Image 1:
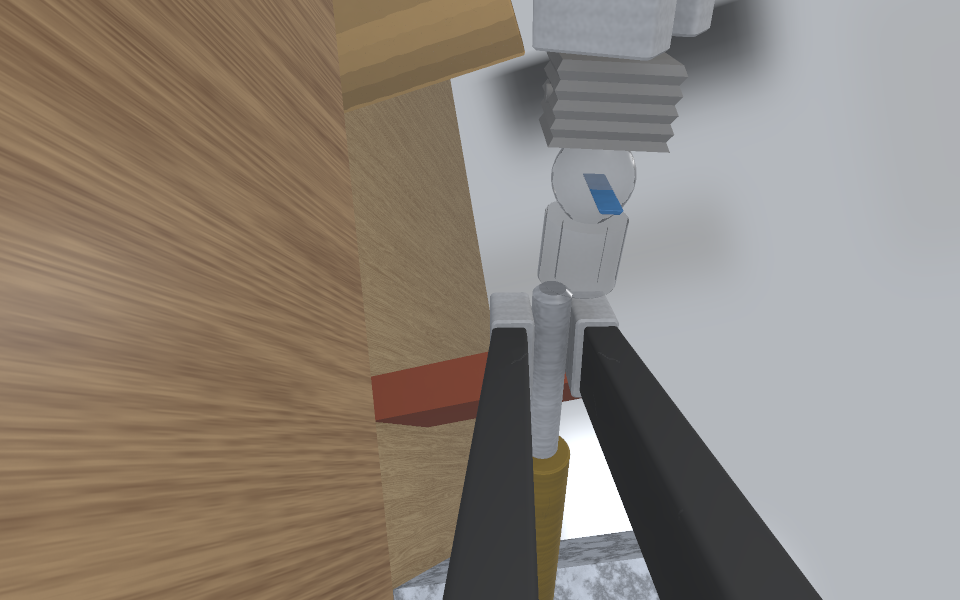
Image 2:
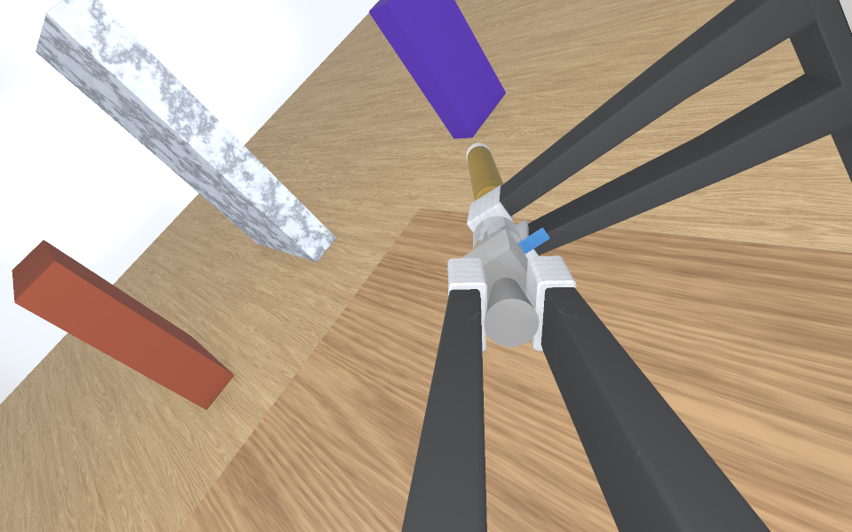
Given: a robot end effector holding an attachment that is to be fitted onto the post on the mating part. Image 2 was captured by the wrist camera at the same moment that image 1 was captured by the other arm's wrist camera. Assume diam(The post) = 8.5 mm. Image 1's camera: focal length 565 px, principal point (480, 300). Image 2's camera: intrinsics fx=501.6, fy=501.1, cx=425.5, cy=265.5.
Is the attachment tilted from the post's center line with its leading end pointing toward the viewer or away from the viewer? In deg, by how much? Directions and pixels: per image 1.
Toward, 0.7°
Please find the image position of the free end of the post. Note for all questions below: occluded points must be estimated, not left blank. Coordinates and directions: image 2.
(504, 245)
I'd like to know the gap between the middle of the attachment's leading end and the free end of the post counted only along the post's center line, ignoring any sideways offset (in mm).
2.1 mm
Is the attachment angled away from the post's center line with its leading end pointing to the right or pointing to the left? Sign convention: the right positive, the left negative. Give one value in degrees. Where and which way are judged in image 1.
-3.3
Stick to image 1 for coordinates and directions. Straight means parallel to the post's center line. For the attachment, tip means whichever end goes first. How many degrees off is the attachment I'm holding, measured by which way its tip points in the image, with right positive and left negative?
-3.3°
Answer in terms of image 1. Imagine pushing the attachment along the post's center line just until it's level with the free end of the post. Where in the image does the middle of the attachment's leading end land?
(575, 286)
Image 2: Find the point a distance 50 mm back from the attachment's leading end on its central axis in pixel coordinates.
(507, 300)
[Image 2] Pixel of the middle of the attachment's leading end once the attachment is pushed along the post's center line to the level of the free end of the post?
(495, 236)
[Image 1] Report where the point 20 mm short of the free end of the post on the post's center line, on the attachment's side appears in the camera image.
(559, 200)
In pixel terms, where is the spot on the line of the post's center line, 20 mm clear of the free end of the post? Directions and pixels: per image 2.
(511, 269)
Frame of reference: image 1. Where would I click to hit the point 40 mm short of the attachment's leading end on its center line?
(609, 78)
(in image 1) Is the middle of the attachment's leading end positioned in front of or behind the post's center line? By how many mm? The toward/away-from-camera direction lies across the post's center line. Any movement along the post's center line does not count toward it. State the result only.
Behind, 1.3 mm
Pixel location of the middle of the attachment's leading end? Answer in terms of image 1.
(576, 278)
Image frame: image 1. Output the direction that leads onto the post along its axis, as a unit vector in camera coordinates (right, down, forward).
[0.01, 0.83, 0.56]
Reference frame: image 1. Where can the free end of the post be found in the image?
(552, 288)
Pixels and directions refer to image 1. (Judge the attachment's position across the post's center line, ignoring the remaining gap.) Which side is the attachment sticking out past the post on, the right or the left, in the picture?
right
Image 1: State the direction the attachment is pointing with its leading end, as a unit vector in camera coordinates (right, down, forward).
[-0.05, 0.83, 0.55]
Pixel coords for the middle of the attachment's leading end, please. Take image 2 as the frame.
(496, 238)
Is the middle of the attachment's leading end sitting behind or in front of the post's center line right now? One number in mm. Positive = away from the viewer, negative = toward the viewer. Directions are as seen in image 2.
-4.4
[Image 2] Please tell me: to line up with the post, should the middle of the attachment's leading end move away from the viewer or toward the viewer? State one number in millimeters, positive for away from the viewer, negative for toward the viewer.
+4.4
